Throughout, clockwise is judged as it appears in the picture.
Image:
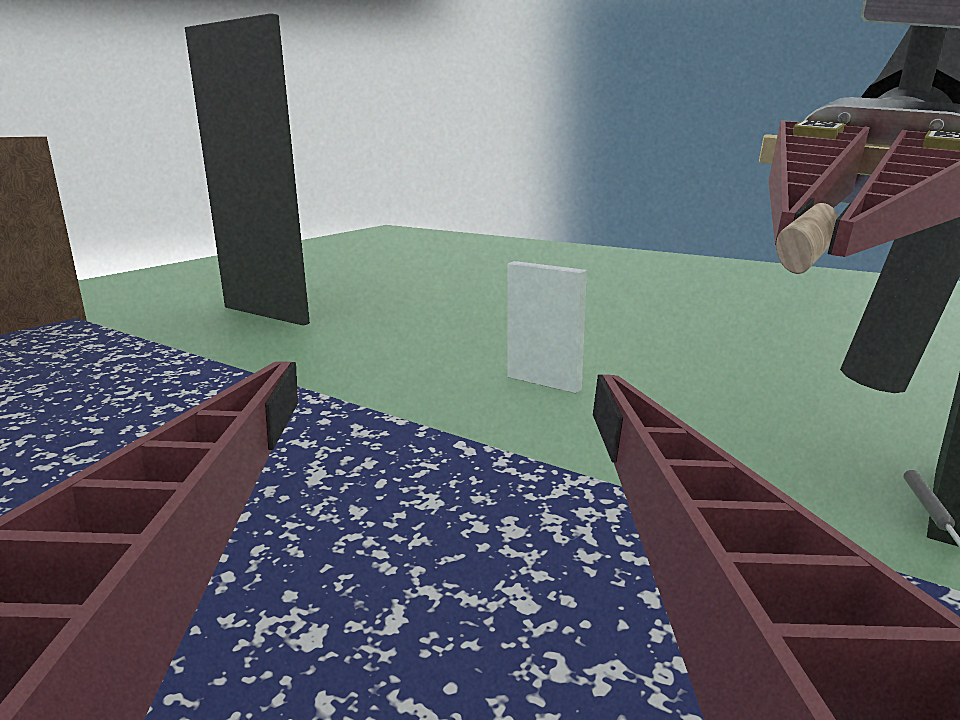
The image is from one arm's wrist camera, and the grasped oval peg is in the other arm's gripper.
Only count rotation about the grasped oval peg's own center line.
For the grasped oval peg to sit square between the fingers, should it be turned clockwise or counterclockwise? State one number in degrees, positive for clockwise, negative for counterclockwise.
+27
